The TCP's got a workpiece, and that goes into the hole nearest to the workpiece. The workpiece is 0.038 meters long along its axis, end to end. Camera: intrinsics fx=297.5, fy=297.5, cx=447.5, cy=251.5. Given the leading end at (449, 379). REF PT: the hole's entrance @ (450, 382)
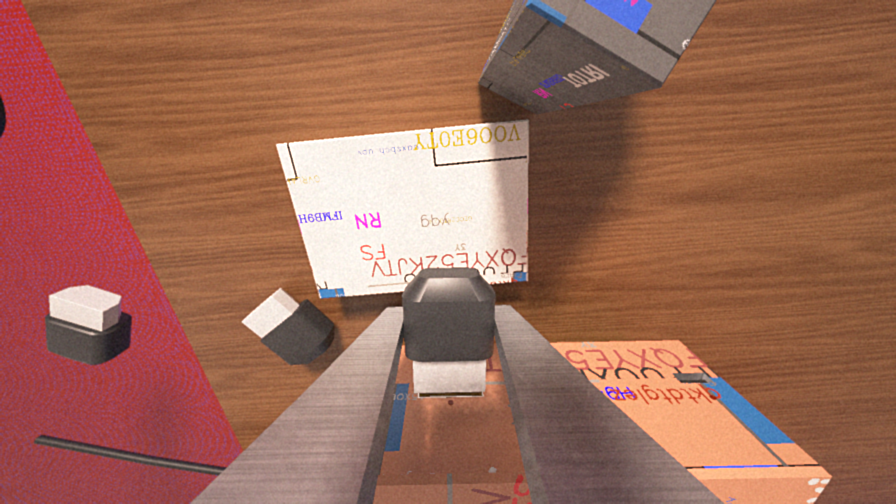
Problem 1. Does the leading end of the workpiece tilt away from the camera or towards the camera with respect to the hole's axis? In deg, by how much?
Towards, 9°

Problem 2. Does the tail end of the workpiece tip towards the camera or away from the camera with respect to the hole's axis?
Away

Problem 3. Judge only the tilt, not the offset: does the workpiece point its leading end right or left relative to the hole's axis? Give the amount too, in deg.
Left, 1°

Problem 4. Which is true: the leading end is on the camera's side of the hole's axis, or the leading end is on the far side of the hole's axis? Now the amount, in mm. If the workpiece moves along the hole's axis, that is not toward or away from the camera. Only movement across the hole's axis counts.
Camera's side, 8.9 mm

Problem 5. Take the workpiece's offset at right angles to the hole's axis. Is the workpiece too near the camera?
Yes

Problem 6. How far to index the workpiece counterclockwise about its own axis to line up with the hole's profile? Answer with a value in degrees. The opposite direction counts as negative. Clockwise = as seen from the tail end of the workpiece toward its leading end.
-1

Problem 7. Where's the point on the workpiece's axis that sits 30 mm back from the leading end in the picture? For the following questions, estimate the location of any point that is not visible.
(448, 297)

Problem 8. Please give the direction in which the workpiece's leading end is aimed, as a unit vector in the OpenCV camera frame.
[0.01, 0.97, 0.22]

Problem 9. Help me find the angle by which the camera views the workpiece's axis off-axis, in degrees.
54°

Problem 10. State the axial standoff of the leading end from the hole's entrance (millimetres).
10.1 mm

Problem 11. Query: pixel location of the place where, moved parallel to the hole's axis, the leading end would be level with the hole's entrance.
(449, 402)
